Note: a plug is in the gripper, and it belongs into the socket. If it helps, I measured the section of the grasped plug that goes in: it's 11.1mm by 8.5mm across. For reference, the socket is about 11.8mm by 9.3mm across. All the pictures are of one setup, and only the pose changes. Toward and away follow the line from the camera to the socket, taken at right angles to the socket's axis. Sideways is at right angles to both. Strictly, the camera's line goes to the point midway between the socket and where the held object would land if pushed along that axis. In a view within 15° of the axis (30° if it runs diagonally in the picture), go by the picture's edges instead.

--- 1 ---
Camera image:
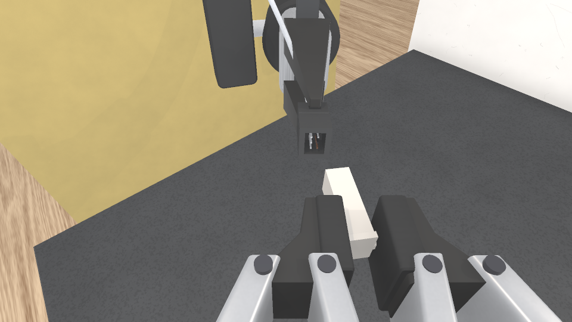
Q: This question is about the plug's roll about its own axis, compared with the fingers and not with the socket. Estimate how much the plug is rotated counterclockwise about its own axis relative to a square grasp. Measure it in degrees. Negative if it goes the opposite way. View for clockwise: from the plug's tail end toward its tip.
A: -1
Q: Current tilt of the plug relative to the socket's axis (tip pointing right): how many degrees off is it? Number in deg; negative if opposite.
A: -7
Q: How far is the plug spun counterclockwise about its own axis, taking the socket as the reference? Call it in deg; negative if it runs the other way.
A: 0
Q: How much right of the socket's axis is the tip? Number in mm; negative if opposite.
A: 6
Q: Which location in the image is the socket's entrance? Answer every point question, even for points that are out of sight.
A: (314, 143)
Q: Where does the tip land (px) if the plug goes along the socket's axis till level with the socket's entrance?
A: (326, 131)
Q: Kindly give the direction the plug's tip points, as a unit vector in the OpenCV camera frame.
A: [-0.16, -0.72, 0.67]
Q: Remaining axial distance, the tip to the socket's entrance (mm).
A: 30 mm

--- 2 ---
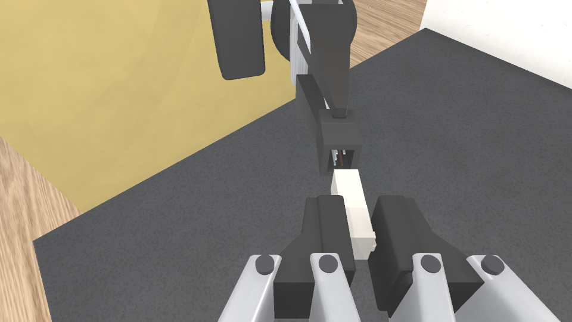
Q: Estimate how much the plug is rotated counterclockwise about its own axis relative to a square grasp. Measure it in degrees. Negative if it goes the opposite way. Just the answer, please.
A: 0
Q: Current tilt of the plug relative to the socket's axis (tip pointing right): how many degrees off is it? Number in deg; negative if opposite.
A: 0
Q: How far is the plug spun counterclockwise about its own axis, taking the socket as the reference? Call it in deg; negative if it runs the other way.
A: 0
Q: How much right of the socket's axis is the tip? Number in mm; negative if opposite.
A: 0
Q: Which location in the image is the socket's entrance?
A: (340, 161)
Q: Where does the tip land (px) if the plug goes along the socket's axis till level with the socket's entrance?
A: (340, 161)
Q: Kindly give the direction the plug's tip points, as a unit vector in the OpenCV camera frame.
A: [0.00, -0.69, 0.72]
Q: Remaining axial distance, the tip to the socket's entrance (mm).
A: 10 mm

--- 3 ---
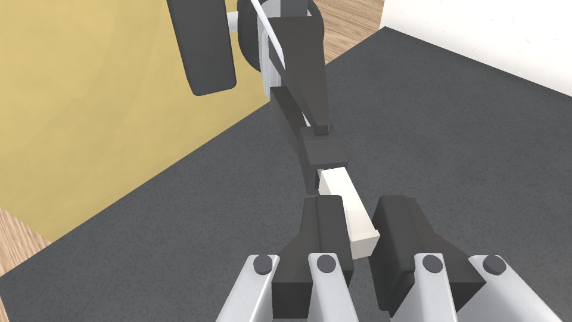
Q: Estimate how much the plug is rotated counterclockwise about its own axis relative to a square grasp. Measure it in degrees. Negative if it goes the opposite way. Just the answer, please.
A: -1
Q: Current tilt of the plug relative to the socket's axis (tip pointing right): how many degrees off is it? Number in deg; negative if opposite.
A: -5
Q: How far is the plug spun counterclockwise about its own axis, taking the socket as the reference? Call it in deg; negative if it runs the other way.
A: 0
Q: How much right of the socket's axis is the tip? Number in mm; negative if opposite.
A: 1
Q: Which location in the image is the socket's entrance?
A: (327, 179)
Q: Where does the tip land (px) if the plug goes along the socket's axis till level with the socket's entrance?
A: (327, 168)
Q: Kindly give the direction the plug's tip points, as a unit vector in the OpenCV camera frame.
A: [-0.23, -0.71, 0.66]
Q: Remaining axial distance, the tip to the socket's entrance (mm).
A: 5 mm

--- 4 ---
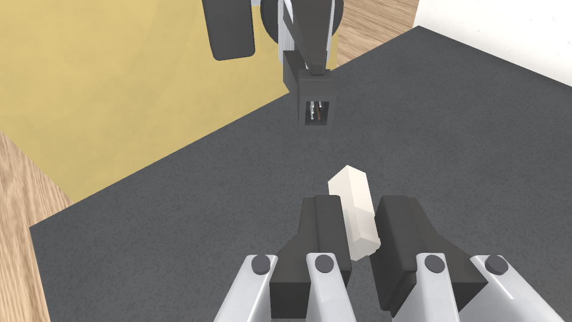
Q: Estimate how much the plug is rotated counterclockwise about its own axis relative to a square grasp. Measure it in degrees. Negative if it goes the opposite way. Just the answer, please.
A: -31
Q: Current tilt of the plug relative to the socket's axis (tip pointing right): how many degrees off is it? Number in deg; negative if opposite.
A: 1
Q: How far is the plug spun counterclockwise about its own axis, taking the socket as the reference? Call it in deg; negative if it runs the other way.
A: -31
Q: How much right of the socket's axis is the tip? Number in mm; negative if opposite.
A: 7
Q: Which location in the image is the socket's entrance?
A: (316, 113)
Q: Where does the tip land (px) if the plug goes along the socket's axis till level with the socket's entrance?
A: (336, 130)
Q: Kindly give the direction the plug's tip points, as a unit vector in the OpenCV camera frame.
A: [0.00, -0.74, 0.67]
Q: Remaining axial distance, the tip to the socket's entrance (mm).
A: 28 mm

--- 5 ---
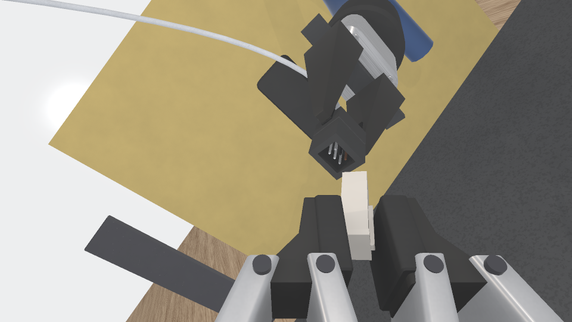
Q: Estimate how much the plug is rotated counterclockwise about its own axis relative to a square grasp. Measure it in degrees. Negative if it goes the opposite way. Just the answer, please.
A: 14
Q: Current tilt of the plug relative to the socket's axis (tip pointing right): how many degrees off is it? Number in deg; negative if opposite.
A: -2
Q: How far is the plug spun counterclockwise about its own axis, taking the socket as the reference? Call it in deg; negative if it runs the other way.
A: -34
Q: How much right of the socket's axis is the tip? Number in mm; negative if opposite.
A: 8
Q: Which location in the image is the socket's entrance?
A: (336, 157)
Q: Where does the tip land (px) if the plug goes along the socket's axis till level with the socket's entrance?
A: (356, 168)
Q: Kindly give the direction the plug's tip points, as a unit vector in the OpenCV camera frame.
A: [0.17, -0.63, 0.75]
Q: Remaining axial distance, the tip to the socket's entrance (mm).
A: 9 mm

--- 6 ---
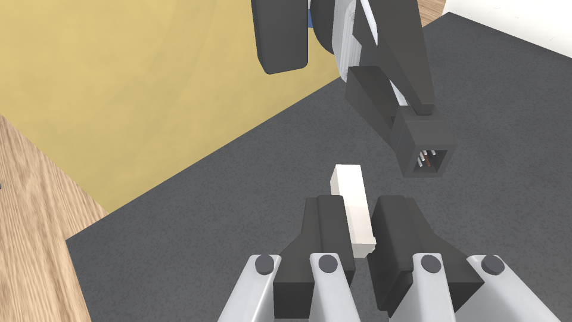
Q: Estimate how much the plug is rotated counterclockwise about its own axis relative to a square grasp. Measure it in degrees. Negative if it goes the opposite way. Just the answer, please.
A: -3
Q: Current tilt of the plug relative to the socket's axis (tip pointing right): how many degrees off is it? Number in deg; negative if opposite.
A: 3
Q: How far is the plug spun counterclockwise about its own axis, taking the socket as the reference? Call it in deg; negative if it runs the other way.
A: -5
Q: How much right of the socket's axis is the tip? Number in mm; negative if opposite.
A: -29
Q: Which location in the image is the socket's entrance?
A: (429, 162)
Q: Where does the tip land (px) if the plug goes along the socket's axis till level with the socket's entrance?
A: (343, 166)
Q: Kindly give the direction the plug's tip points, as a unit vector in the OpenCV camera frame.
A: [-0.01, -0.82, 0.58]
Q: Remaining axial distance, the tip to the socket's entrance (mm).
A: 3 mm
